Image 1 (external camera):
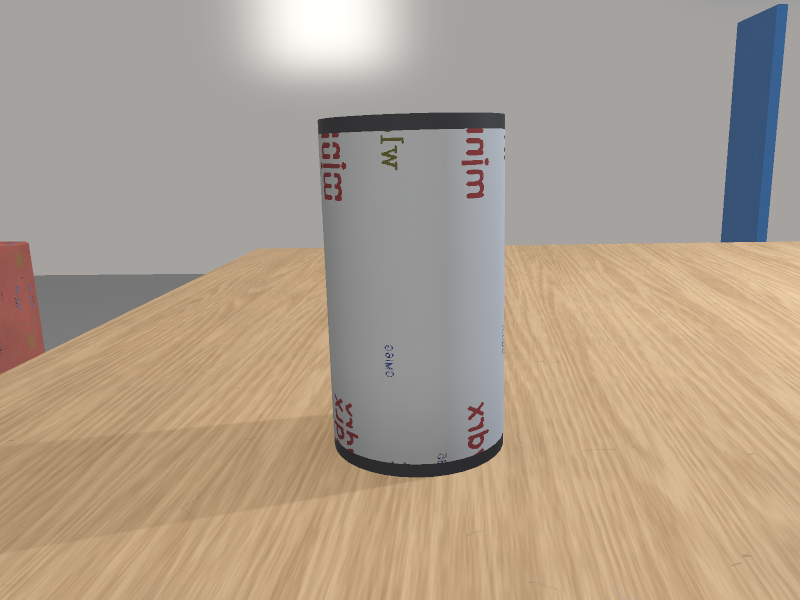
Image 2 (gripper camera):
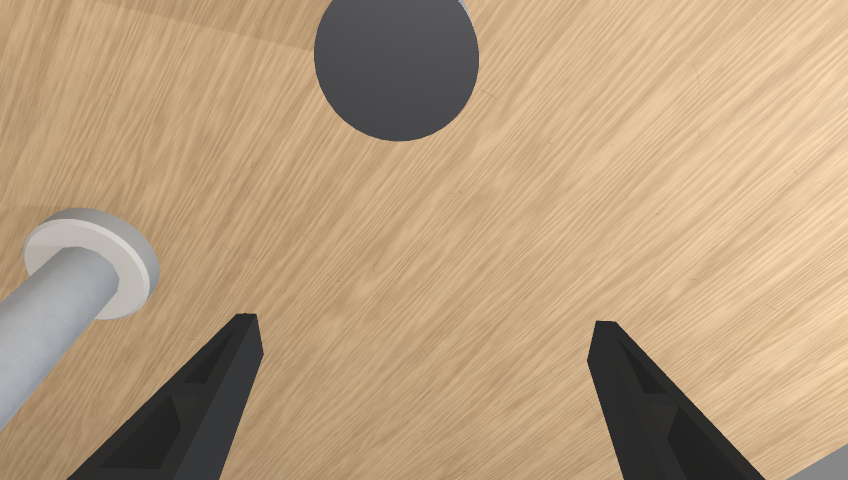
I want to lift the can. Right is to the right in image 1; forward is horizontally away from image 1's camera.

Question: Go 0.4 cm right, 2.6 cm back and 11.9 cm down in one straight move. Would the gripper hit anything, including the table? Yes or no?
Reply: No
